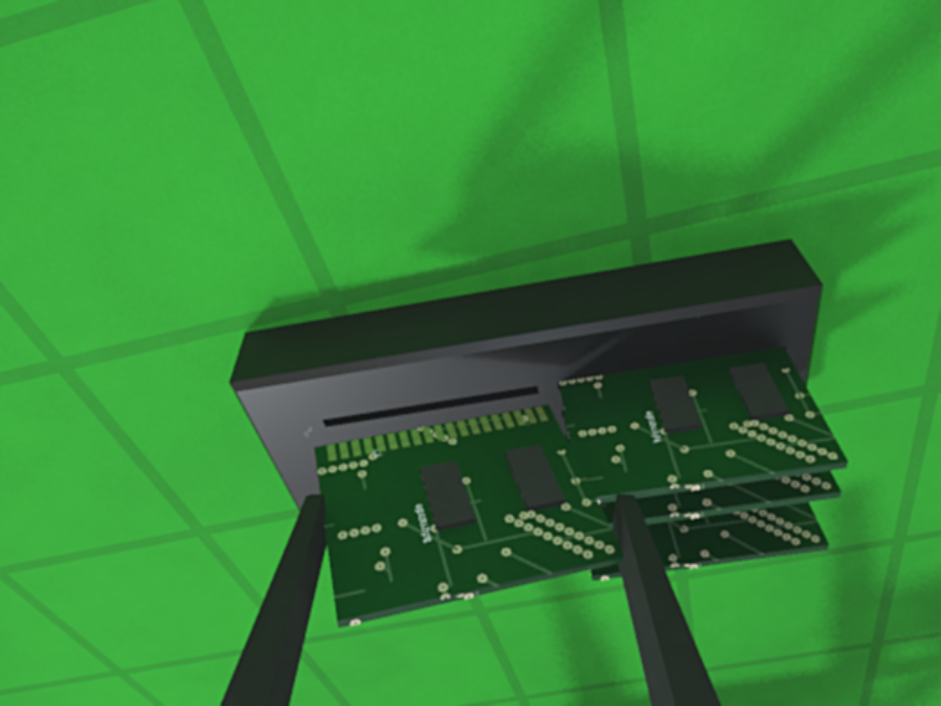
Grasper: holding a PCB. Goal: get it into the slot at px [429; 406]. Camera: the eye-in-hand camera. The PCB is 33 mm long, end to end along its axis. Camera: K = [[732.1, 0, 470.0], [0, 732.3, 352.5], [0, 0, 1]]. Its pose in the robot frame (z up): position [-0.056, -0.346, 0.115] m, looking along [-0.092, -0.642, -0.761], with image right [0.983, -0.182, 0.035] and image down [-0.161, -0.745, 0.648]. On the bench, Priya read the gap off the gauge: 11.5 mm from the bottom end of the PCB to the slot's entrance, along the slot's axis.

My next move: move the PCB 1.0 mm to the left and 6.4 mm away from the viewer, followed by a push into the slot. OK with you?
No. Swing the PCB's rear end 13° to the left and 2° away from the viewer, pivoting on its leading end. Turn it 11° anticlockwise, as seen from its rear end. Then make that move, and guide it straight in.

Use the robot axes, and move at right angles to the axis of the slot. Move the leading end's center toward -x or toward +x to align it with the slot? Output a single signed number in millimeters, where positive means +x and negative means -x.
-2.4

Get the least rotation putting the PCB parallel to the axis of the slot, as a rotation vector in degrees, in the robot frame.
[0, -13, 0]

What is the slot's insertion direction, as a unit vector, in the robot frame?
[0.00, 0.00, -1.00]
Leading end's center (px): x=434, y=427
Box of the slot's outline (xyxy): [322, 385, 538, 427]
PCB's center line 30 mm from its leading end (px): x=481, y=573
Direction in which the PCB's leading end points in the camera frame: [-0.25, -0.60, 0.76]
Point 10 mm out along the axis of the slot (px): x=429, y=446
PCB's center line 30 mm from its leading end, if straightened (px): x=434, y=583
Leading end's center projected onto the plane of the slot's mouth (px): x=435, y=381
